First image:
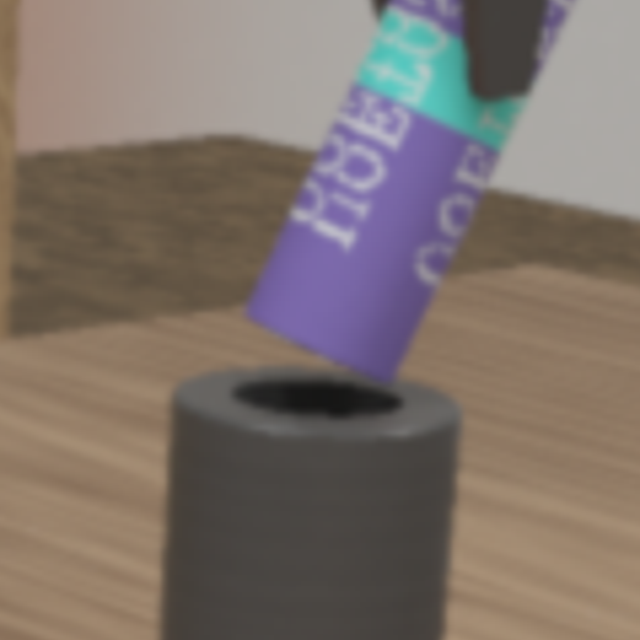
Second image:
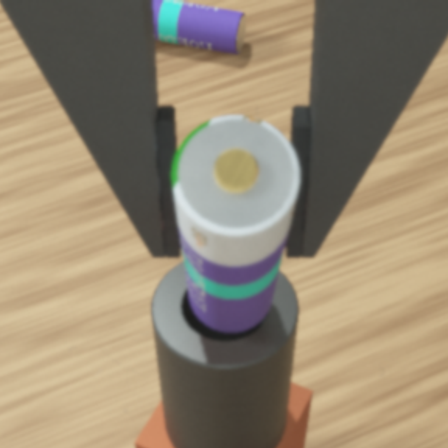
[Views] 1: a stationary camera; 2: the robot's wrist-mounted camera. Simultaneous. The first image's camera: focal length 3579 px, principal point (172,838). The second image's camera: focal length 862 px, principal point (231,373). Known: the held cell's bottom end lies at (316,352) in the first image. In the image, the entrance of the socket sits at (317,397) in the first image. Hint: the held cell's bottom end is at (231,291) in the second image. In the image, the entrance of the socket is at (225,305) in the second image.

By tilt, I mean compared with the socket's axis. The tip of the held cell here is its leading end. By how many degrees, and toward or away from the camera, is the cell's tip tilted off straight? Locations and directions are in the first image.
9 degrees, toward the camera.
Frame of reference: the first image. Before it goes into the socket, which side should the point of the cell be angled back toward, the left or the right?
It should be angled back toward the right.
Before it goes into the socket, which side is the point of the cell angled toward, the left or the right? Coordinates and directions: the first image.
It's angled toward the left.
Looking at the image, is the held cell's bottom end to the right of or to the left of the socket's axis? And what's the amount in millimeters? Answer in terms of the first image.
0.3 mm left
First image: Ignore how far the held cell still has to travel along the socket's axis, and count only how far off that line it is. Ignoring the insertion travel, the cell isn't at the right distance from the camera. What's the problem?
It's too far from the camera.
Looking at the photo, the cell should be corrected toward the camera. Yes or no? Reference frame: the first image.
Yes
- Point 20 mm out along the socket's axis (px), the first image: (332,168)
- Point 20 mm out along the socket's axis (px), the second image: (224,224)
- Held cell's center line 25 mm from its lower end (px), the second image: (233,244)
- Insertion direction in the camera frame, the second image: [0.00, 0.55, 0.84]
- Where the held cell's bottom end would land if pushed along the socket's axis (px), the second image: (230,305)
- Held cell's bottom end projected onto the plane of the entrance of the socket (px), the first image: (313,395)
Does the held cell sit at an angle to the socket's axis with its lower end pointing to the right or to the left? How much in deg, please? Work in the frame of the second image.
0°
